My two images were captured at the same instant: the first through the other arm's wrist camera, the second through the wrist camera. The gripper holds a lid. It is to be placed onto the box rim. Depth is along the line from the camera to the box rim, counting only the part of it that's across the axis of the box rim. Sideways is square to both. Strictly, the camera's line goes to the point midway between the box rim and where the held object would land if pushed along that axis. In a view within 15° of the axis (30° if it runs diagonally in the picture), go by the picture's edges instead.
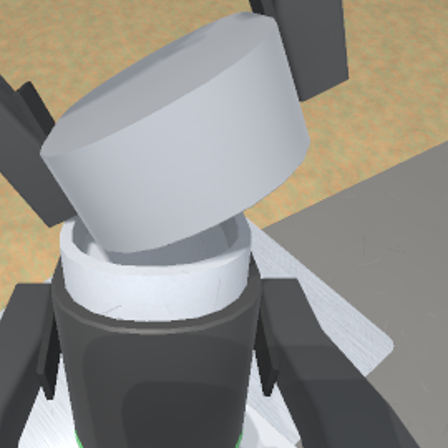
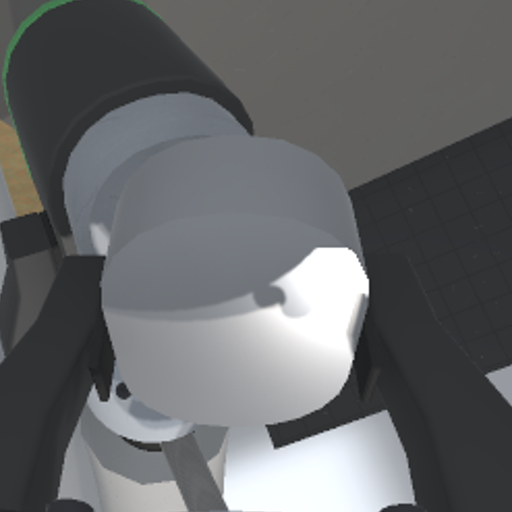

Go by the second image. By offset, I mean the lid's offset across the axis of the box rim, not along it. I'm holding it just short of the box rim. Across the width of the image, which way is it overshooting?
To the right.
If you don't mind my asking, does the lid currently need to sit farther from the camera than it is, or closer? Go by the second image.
closer
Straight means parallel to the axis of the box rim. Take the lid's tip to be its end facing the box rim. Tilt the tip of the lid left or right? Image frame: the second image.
Left
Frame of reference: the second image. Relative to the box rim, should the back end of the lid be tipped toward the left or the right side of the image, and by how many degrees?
Toward the right side, 24.0 degrees
